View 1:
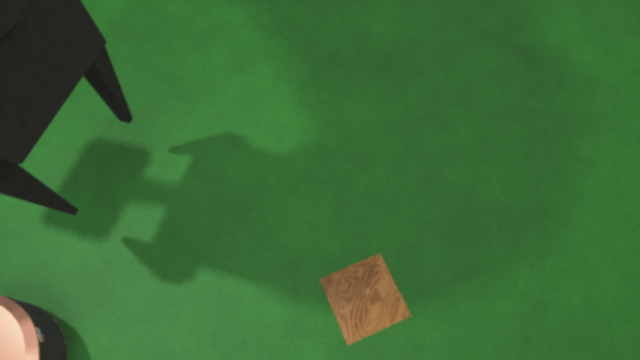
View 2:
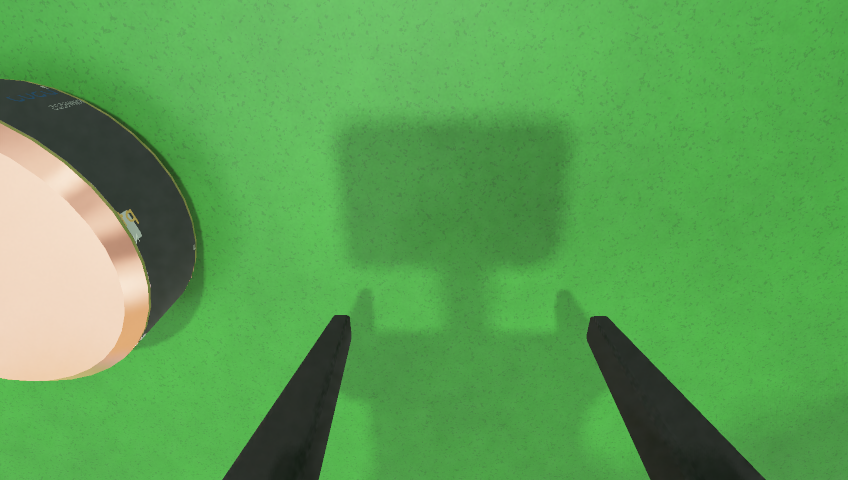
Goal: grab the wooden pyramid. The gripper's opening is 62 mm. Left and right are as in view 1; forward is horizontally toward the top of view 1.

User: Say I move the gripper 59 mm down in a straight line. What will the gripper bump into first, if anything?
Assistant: The table
